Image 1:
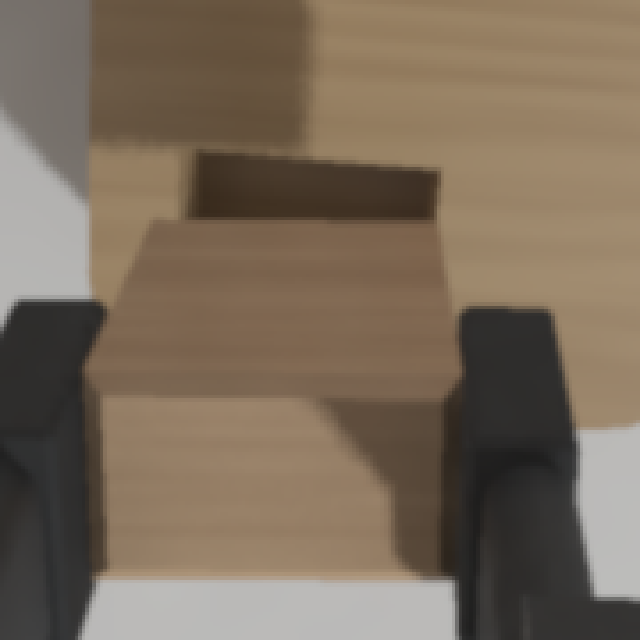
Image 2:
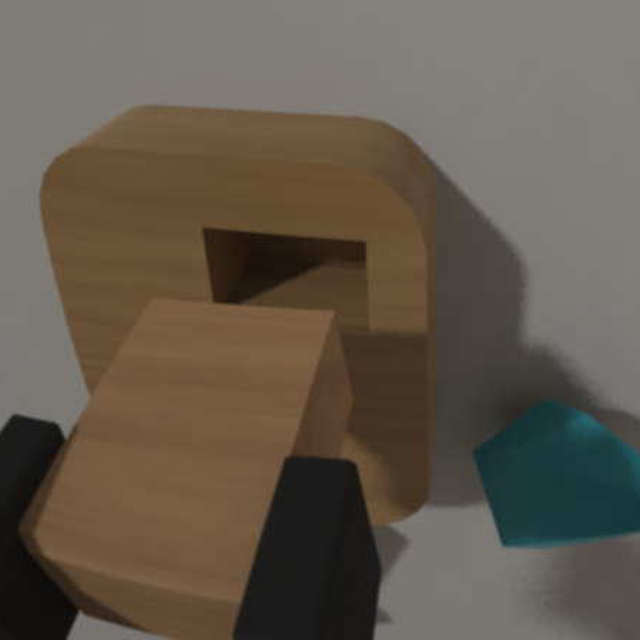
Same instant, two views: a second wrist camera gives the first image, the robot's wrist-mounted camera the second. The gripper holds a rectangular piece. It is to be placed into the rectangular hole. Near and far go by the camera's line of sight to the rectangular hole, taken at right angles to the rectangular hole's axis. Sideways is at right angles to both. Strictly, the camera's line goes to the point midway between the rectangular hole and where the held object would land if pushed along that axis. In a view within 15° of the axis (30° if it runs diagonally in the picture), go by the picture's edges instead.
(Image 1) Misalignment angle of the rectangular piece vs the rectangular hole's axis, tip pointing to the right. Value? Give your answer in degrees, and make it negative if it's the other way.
0
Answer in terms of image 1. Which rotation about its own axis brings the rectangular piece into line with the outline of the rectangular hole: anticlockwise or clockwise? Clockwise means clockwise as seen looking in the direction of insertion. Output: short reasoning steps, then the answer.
Across its tip, its midline runs from (171, 297) to (420, 300)
Matched to the rectangular hole, that would run from (171, 290) to (420, 308)
So it's rolled about 4° anticlockwise
Final answer: Clockwise
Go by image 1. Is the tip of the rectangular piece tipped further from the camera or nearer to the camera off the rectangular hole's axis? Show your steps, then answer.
If it were straight, the rectangular piece would be seen about 24° from end-on
It's seen about 18° from end-on
Its tail end leans 24 - 18 = 6° nearer to the camera, so its tip points further from the camera
Final answer: Further
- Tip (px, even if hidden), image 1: (296, 299)
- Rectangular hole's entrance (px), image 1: (306, 234)
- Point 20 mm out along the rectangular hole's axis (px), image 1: (291, 327)
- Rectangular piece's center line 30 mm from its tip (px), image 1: (278, 446)
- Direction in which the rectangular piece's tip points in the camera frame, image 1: [-0.02, -0.31, 0.95]
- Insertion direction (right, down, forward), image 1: [0.01, -0.40, 0.92]
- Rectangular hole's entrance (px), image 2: (285, 280)
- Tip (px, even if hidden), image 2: (254, 344)
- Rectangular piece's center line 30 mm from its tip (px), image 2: (171, 556)
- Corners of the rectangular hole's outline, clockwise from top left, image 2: (201, 227), (366, 241), (370, 331), (215, 315)
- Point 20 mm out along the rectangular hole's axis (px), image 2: (241, 370)
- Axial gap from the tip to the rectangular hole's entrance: 14.7 mm
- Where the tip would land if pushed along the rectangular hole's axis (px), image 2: (285, 281)
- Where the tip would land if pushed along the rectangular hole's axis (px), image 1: (306, 232)
